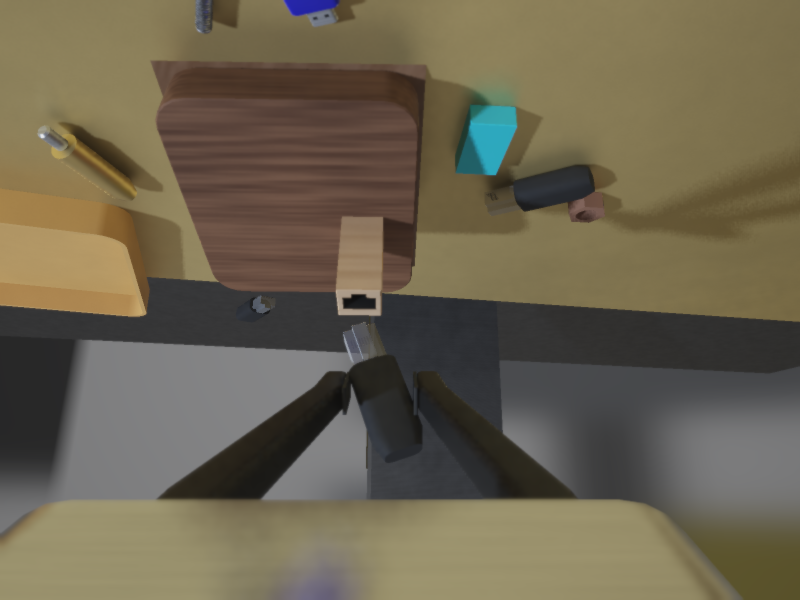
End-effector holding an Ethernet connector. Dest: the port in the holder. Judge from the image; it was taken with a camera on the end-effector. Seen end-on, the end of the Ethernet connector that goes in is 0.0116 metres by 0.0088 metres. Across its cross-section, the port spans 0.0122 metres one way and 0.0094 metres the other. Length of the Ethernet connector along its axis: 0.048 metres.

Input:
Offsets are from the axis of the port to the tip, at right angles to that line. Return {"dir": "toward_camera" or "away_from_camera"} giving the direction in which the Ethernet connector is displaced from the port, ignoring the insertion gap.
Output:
{"dir": "away_from_camera"}
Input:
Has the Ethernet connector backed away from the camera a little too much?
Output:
Yes
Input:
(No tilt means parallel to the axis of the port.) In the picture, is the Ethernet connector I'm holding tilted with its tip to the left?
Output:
Yes
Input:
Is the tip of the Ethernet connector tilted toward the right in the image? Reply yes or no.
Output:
no
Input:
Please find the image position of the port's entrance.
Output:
(359, 303)
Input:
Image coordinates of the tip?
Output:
(359, 332)
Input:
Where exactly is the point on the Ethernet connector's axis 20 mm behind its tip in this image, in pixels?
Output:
(376, 378)
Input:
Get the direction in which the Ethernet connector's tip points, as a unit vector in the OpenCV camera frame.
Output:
[-0.33, -0.76, 0.56]
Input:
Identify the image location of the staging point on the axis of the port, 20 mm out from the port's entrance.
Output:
(356, 350)
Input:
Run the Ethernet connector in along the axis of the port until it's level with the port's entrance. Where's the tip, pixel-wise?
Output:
(360, 308)
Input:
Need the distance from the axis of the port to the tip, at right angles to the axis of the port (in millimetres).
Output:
3
